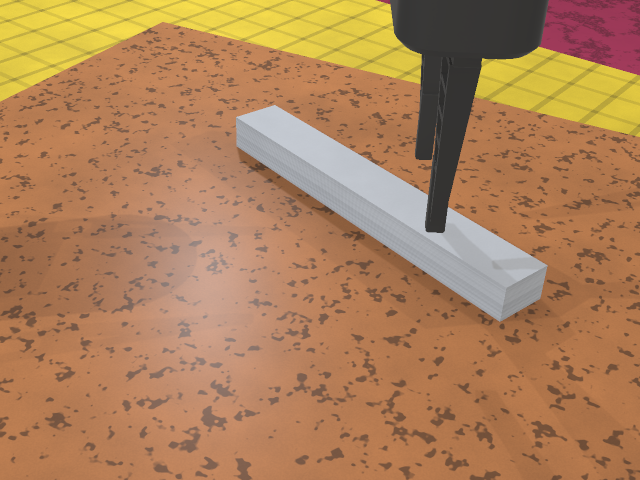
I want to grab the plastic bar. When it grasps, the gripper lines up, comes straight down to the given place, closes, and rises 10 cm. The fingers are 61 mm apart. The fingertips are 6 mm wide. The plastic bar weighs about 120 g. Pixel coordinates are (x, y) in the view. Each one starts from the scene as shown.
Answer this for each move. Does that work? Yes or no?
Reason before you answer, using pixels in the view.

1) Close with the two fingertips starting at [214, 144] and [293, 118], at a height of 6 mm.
Way in: clear.
The fingers overlap it by 14 mm from their tips.
Width at the pads: 29 mm
Once gripped, the pads press on it head-on.
Weight: about 120 g
Center of mass: [371, 197], 108 mm horizontally from the middle of where it's gripped
The pads can hold that.
Answer: Yes

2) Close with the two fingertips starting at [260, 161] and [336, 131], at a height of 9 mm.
Way in: clear.
The fingers overlap it by 11 mm from their tips.
Width at the pads: 30 mm
Once gripped, the pads press on it about 5° from head-on.
Weight: about 120 g
Center of mass: [371, 197], 72 mm horizontally from the middle of where it's gripped
The pads can hold that.
Answer: Yes
